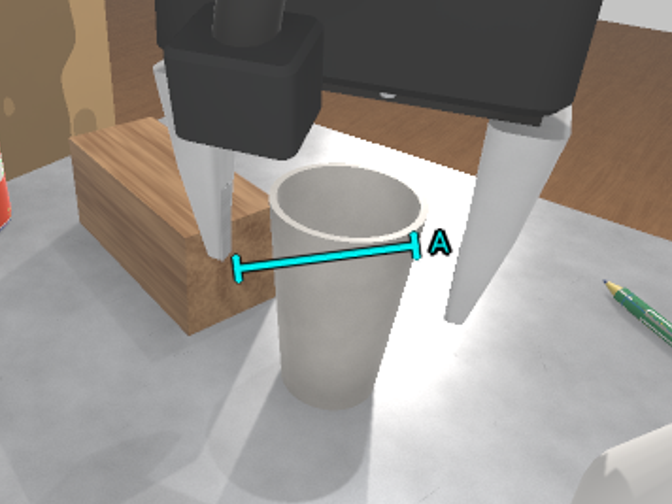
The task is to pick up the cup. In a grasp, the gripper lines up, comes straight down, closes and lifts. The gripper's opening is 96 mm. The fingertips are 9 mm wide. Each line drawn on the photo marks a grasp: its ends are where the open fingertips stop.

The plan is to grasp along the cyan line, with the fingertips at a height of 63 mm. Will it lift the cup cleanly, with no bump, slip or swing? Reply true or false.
true
